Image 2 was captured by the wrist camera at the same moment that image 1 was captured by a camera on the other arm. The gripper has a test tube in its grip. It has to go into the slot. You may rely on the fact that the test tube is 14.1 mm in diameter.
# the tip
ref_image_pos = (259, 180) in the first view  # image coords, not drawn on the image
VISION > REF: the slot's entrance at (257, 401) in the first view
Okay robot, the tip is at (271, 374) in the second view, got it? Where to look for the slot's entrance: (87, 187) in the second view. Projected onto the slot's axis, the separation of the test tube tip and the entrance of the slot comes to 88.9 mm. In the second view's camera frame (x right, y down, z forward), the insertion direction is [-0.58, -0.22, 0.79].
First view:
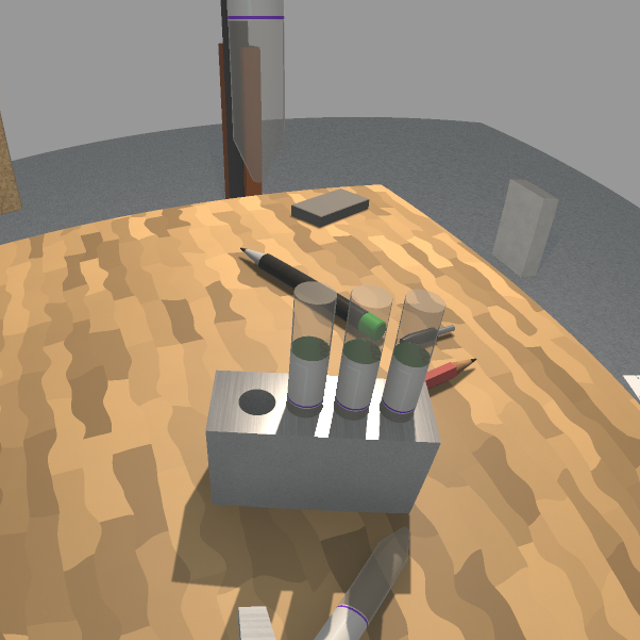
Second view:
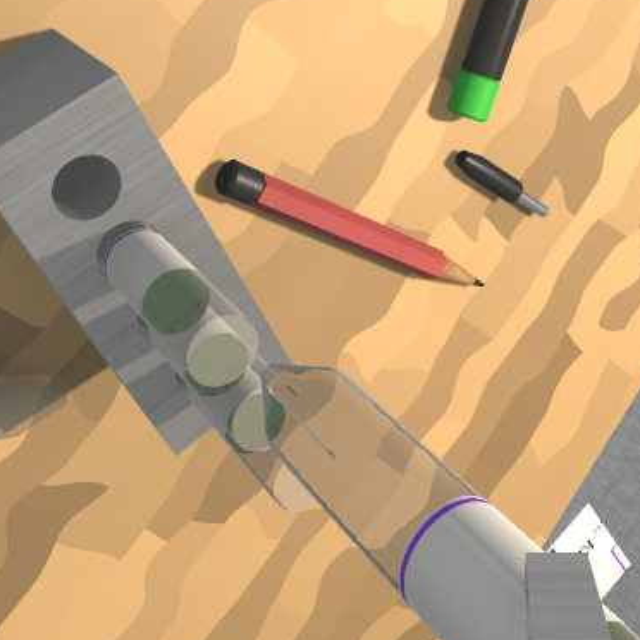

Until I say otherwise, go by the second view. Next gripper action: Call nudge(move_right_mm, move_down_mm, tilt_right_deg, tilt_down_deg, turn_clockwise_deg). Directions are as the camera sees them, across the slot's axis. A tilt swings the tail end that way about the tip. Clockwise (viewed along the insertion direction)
nudge(0.0, -0.2, 0, 0, 0)
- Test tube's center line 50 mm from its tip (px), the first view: (255, 7)
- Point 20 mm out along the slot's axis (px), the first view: (257, 362)
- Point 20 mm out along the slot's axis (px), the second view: (118, 219)
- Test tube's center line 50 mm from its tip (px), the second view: (467, 571)
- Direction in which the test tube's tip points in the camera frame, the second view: [-0.58, -0.22, 0.79]
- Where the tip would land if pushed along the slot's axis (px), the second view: (87, 188)
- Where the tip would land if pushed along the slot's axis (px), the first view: (257, 402)

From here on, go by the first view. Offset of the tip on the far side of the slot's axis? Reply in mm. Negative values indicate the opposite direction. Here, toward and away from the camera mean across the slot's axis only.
-0.1
